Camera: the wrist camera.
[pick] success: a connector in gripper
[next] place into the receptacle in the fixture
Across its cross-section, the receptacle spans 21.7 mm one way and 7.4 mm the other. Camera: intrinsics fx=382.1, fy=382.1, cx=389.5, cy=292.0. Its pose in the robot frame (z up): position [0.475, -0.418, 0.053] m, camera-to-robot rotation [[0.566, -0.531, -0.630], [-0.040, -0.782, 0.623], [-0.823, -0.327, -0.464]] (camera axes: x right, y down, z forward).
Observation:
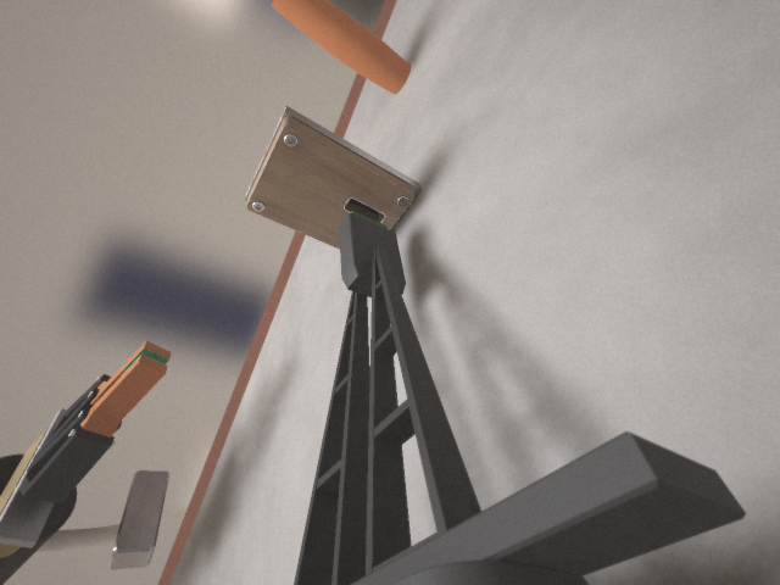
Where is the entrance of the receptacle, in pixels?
(365,212)

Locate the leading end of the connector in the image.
(366,222)

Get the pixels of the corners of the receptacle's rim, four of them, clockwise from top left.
(350,197), (385,215), (378,225), (343,208)

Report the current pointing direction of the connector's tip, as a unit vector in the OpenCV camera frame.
[-0.12, -0.75, 0.65]

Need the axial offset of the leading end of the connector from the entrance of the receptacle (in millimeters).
11.8 mm

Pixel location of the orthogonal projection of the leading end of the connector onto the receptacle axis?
(366,224)

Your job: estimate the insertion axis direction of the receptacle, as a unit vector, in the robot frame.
[-0.15, 0.99, 0.00]

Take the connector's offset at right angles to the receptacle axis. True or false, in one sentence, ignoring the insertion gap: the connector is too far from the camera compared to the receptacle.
False, it is not too far from the camera.

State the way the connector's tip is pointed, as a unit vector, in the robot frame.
[-0.08, 1.00, 0.04]

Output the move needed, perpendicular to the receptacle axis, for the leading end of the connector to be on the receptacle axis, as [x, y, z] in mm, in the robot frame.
[-1.1, -0.2, -0.6]

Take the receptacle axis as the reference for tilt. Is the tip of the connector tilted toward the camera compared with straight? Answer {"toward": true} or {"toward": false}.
{"toward": true}

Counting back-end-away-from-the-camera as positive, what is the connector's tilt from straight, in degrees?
4 degrees

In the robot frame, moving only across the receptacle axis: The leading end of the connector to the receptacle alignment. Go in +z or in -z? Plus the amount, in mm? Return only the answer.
-z, 0.6 mm

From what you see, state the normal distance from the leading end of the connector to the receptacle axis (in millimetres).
1.2 mm
